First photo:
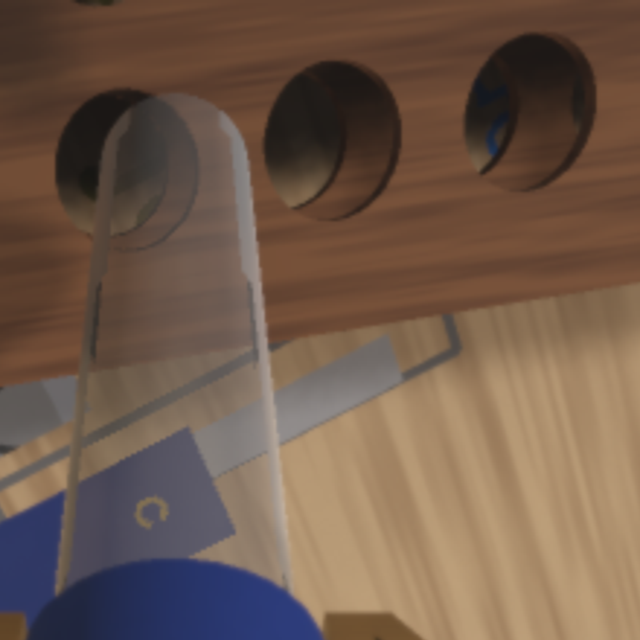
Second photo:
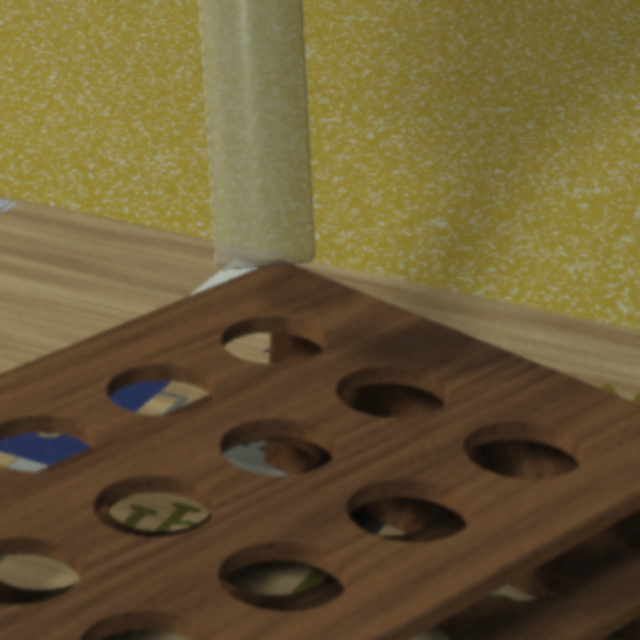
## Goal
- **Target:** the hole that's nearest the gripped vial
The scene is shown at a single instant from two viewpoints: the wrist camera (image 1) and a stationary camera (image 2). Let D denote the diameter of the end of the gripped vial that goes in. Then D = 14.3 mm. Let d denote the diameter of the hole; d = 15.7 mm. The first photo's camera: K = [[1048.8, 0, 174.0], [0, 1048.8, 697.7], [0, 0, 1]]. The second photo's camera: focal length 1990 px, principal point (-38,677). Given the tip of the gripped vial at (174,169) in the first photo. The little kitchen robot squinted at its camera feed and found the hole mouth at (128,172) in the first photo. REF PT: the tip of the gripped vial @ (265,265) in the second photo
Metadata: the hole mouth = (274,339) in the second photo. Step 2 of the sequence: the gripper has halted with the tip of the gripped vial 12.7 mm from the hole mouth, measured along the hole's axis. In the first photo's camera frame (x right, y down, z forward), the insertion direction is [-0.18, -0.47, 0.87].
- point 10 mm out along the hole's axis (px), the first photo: (142,175)
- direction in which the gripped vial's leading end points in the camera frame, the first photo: [0.00, -0.76, 0.65]
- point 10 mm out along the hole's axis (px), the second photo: (277,276)
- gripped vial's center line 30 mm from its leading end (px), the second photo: (253,48)
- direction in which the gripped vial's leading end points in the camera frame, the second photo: [0.09, 0.97, 0.21]
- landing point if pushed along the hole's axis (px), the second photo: (261,346)
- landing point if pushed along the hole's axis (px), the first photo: (153,166)

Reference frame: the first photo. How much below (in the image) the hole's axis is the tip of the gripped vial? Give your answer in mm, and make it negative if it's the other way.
-1

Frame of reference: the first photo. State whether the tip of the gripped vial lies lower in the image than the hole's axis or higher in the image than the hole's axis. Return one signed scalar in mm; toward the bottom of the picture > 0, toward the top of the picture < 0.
-1

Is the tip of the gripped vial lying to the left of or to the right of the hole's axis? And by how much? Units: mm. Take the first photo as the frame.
right, 3 mm

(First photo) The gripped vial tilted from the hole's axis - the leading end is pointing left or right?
right

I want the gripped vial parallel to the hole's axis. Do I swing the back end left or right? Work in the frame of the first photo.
right

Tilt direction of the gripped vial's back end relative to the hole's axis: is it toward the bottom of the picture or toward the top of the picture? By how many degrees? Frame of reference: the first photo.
down, 21 deg
